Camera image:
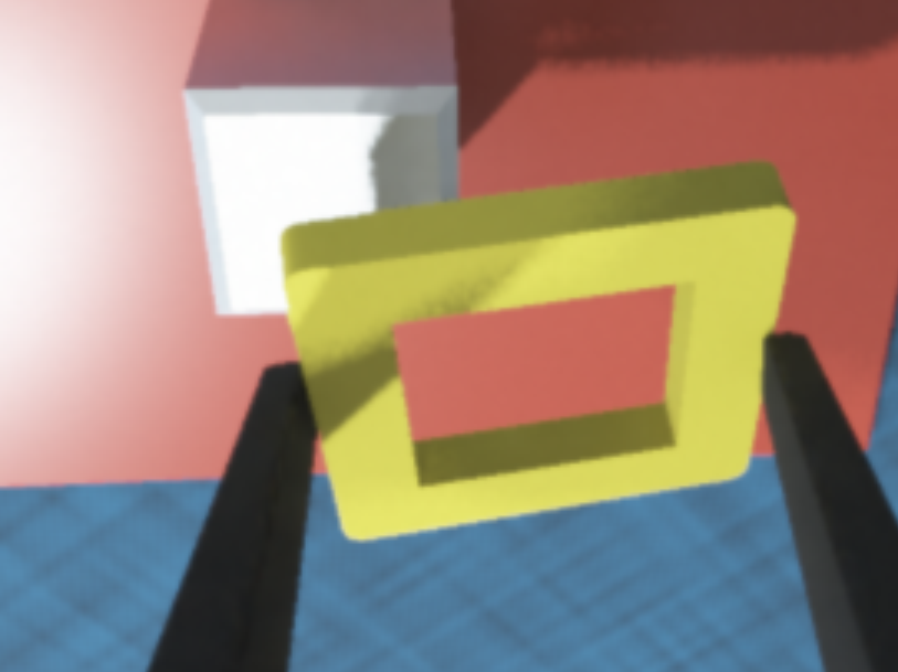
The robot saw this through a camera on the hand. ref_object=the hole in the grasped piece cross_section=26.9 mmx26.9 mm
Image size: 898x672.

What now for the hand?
Tilt the grasped piece's rear end 6° left and 17° towards the camera, pivoting on its leading end. Turn it 4° clockwise, as seen from its rear end. Shift the grasped piece 20 mm left and 6 mm towards the camera. Then slide it straight on.

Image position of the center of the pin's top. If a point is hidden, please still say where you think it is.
(331, 215)

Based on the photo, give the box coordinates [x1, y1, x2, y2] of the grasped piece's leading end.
[273, 154, 779, 494]

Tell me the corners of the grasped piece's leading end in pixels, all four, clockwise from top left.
(273, 221), (779, 154), (732, 432), (341, 494)

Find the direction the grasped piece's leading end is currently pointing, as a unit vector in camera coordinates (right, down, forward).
[-0.20, -0.80, 0.56]

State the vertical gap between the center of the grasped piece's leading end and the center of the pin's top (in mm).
15
